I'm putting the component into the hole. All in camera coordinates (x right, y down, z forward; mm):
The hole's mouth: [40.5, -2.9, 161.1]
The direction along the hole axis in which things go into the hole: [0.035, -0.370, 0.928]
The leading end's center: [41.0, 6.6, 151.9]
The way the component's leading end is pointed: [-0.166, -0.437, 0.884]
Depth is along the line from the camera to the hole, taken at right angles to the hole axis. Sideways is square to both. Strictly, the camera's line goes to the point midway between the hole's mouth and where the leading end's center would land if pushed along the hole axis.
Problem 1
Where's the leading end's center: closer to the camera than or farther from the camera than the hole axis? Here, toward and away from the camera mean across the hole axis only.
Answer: Farther
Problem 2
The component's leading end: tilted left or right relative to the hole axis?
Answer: Left
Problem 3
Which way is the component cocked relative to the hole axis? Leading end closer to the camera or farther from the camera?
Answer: Closer
